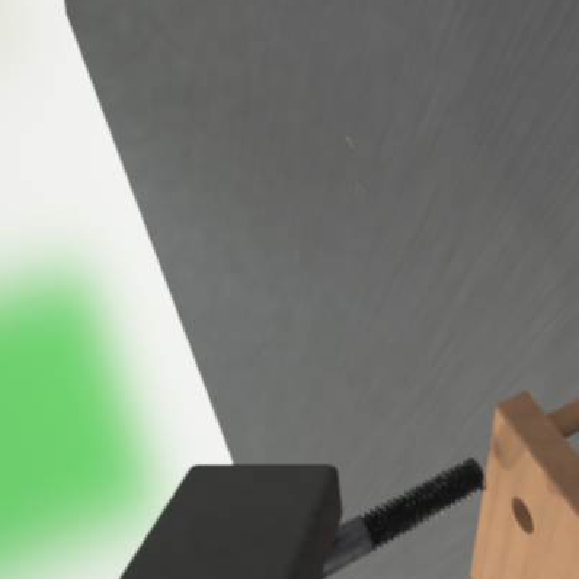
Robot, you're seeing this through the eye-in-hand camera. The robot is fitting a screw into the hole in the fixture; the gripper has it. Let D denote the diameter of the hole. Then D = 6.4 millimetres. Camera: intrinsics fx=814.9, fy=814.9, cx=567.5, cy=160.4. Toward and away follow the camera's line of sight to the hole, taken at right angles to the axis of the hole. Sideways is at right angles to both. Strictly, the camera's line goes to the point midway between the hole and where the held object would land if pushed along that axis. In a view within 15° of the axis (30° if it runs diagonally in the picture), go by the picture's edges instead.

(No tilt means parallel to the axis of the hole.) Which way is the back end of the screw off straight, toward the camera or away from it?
Away from the camera, by 4.3°.
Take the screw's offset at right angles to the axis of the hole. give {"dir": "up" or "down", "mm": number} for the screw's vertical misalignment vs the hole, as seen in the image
{"dir": "up", "mm": 9.2}
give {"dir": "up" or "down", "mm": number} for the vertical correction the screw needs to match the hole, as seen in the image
{"dir": "down", "mm": 9.2}
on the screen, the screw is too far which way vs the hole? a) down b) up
b
